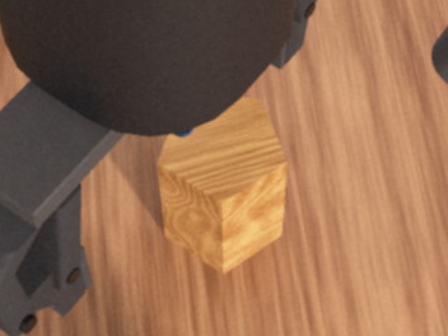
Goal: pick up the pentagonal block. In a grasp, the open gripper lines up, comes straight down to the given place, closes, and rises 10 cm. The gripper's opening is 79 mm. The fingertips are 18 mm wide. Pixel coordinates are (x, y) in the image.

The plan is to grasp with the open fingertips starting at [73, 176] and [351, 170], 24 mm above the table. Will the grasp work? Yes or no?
Yes
